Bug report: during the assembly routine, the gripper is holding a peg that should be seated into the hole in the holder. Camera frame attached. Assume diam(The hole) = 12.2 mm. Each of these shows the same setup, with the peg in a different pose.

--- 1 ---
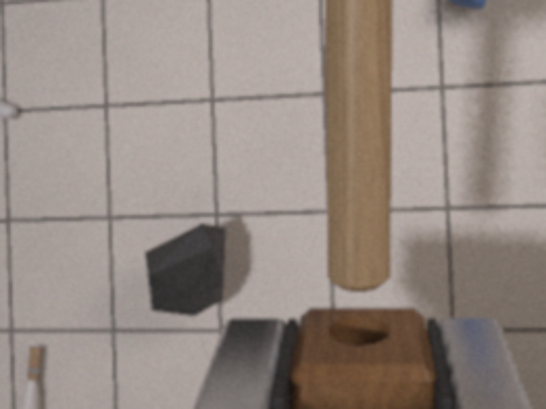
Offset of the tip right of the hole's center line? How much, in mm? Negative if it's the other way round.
0.0
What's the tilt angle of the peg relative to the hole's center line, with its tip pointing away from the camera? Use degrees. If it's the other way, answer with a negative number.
0
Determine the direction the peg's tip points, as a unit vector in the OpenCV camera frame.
[0.00, 0.98, 0.19]
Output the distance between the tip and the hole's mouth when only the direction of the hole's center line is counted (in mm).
10.7

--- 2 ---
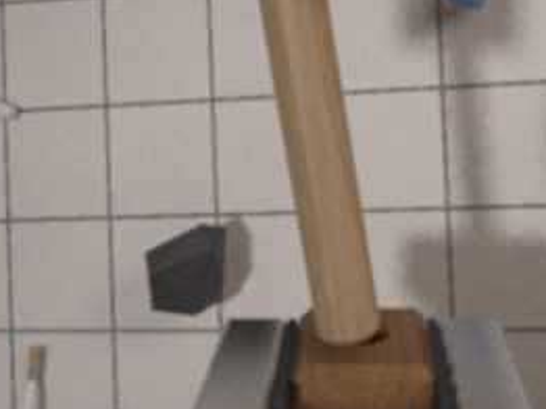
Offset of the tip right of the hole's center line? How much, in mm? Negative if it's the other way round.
-1.7
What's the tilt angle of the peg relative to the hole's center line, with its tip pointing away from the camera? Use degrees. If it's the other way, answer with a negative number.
-3
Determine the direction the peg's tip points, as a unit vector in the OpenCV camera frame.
[0.16, 0.98, 0.14]
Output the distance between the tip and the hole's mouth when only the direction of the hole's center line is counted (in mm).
2.2

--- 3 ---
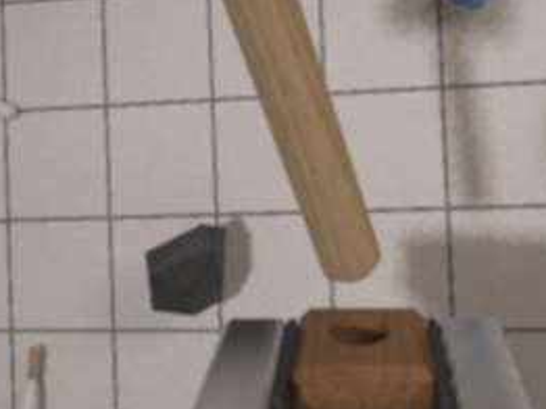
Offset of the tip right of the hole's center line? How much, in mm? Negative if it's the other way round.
-1.0
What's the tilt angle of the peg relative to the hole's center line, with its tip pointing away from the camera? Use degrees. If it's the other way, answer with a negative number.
13
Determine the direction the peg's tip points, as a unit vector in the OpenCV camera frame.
[0.27, 0.88, 0.40]
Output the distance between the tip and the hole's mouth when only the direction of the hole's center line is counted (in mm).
12.0

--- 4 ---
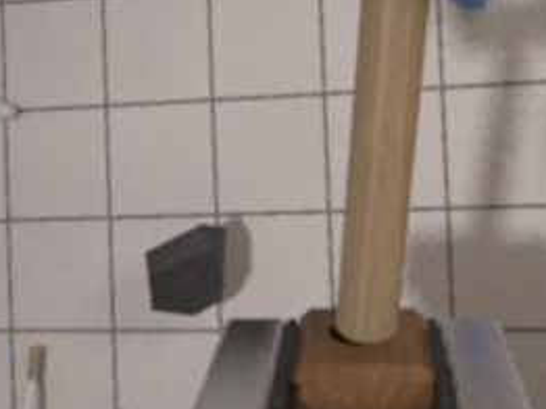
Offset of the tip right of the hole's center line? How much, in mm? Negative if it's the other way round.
1.3
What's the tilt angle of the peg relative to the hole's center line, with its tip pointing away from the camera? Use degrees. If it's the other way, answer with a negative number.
2
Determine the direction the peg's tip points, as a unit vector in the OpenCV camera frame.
[-0.08, 0.97, 0.22]
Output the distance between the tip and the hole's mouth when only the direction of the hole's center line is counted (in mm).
0.5

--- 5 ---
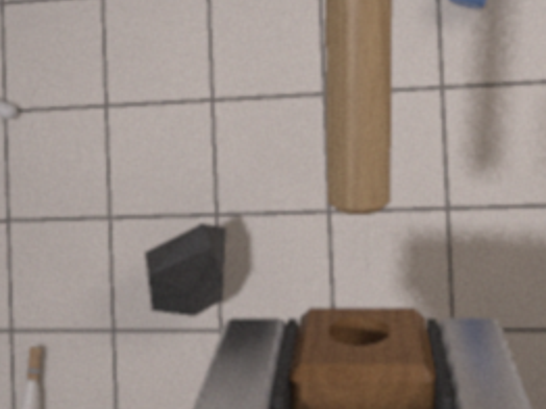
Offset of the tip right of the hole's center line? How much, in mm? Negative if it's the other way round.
0.0
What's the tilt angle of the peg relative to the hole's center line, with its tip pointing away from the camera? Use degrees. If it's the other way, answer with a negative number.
0
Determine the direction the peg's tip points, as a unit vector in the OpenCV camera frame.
[0.00, 0.98, 0.19]
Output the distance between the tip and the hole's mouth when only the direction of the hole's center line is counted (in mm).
24.8

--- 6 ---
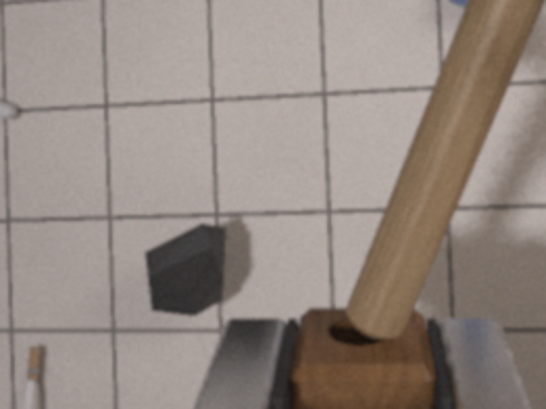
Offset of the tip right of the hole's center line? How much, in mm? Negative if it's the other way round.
2.6
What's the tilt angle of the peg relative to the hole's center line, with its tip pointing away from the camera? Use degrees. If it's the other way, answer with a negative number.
5
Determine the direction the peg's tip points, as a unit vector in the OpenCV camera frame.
[-0.34, 0.90, 0.26]
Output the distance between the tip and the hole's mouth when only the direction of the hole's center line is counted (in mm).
2.3

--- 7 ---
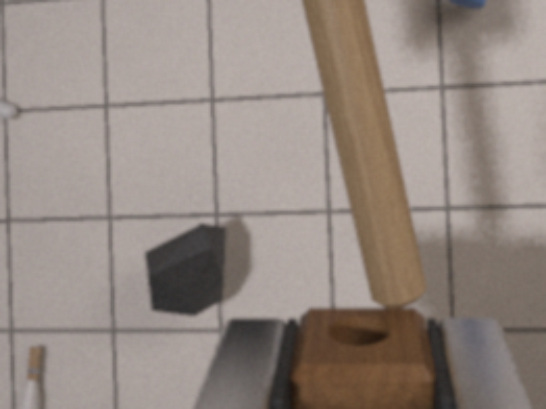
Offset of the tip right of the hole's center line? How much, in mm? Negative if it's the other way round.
8.3
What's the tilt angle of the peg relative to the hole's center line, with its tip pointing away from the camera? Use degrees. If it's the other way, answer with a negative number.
0
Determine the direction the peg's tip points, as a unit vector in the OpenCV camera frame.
[0.22, 0.96, 0.19]
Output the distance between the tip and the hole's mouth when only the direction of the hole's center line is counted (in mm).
1.7

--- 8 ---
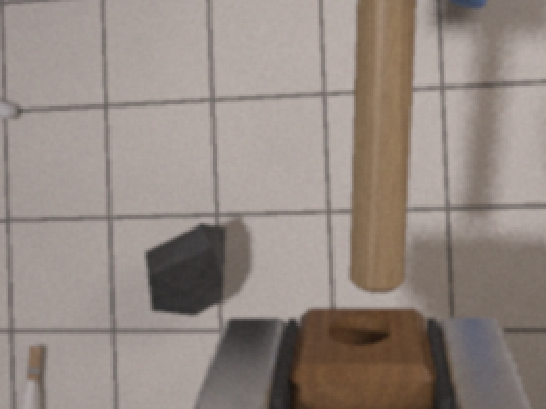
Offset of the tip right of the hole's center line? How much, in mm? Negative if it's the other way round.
3.6
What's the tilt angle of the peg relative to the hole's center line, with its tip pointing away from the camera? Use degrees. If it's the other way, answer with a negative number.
-1
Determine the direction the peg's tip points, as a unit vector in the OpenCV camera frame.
[-0.03, 0.98, 0.18]
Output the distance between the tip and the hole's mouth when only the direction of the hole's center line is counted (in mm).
2.6
